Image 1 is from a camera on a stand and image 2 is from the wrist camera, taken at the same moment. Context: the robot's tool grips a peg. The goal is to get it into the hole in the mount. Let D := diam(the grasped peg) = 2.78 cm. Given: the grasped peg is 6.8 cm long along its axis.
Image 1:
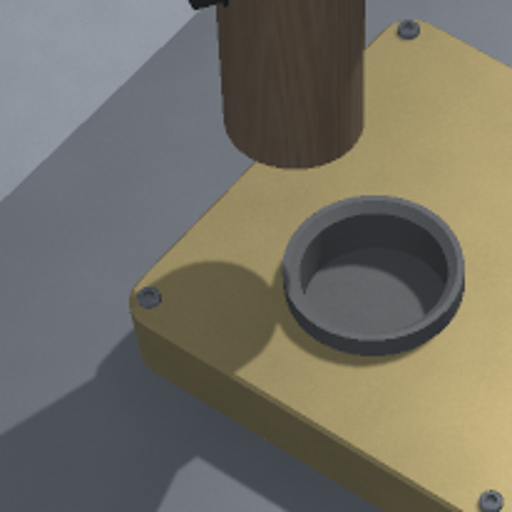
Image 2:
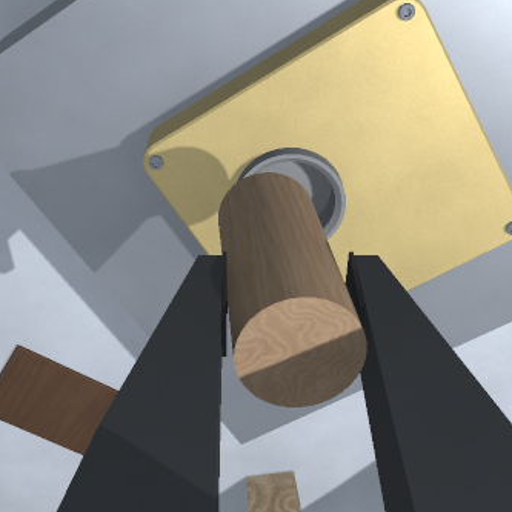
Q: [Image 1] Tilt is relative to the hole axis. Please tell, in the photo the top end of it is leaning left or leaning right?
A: right
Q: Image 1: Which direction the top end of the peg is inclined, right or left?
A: It is inclined to the right.
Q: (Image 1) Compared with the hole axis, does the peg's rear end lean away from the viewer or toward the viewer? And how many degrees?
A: away, 4°
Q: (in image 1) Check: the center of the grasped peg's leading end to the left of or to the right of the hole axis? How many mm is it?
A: left, 13.4 mm
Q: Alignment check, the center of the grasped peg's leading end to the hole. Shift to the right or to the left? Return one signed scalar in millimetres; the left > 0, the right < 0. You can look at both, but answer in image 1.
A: -13.4
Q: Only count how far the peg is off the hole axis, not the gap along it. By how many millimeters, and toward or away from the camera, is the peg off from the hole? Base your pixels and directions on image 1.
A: 10.9 mm away from the camera.
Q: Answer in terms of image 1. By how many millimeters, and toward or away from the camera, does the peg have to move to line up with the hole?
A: 10.9 mm toward the camera.
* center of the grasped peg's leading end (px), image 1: (294, 118)
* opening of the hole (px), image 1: (373, 266)
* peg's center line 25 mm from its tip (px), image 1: (291, 23)
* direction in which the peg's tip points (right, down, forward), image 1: [-0.08, 0.55, 0.83]
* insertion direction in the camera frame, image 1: [-0.04, 0.48, 0.87]
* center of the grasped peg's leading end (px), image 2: (266, 217)
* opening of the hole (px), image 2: (289, 206)
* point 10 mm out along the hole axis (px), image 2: (291, 220)
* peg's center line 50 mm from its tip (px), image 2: (289, 308)
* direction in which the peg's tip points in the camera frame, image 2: [-0.07, -0.47, 0.88]
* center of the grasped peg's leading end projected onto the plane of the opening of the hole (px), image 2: (262, 167)
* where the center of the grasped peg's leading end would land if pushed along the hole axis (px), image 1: (306, 229)
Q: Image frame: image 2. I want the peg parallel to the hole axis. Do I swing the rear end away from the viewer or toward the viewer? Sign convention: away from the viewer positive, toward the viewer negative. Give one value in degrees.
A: 2
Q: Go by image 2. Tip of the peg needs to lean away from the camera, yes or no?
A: No
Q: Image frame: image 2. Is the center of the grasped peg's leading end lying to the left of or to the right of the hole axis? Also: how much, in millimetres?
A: left, 7.7 mm
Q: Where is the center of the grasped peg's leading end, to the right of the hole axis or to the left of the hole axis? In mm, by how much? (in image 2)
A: left, 7.7 mm
